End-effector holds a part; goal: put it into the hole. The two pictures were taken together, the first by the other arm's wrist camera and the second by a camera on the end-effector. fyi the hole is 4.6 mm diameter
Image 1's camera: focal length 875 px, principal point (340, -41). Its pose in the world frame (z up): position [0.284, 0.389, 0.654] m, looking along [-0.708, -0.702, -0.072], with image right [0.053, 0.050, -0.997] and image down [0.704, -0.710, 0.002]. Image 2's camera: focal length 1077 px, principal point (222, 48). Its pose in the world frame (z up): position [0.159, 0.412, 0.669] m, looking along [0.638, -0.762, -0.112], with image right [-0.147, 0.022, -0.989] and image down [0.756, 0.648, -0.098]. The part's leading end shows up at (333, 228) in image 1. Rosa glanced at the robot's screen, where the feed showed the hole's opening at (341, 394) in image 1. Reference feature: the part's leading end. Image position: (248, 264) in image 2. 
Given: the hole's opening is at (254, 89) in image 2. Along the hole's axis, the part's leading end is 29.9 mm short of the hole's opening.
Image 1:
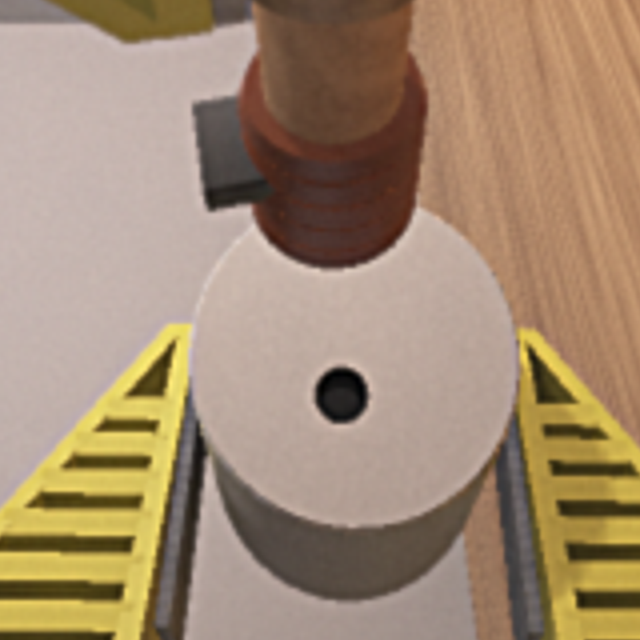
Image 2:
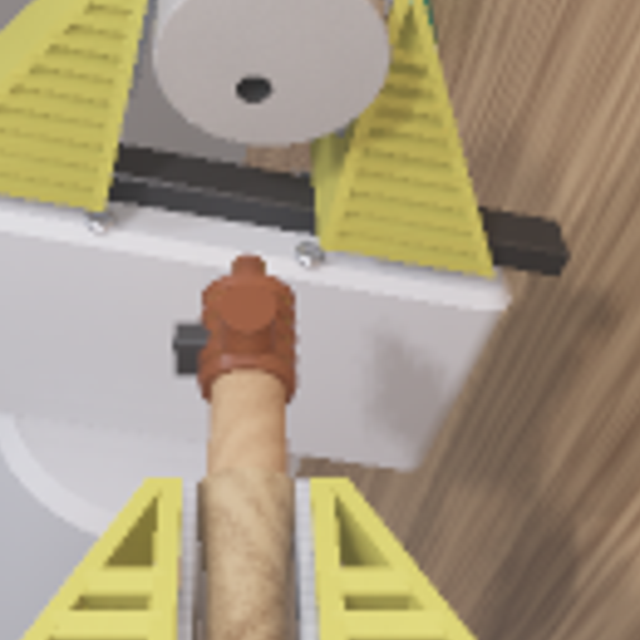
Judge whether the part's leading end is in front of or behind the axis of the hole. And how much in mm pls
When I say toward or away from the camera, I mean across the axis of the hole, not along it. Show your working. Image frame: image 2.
Image 2: tip at (248, 264), hole at (254, 89)
Image 1: tip at (333, 228), hole at (341, 394)
Let g be the gap along the axis, d the offset away from image 2's camera, and s the offset to the right in image 2
s ≈ -1.0 mm
In image 2 it looks 19.8 mm out along the axis: 0.67 g + 0.74 d = 19.8
In image 1 it looks 9.9 mm out along the axis: 0.32 g - 0.91 d + 0.27 s = 9.9
Solving: g = 30.2 mm, d = -0.6 mm
=> 0.6 mm in front
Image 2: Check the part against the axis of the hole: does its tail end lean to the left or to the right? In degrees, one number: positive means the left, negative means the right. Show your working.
Tip at (248, 264)
30 mm back along its center line: (246, 527)
If it were straight, that would be at (251, 526)
The difference has a component of 4.8 px to the left
At about 10.91 px/mm, that's 4.8 / 10.91 = 0.4 mm
Its tail end leans asin(0.4 / 30) = 1° that way, so its tip points to the right
=> 1
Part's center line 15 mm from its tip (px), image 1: (333, 95)
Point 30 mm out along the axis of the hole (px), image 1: (350, 231)
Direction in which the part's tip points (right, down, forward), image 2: [0.02, -0.65, 0.76]
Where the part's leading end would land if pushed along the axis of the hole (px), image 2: (246, 86)
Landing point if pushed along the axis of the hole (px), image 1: (329, 391)
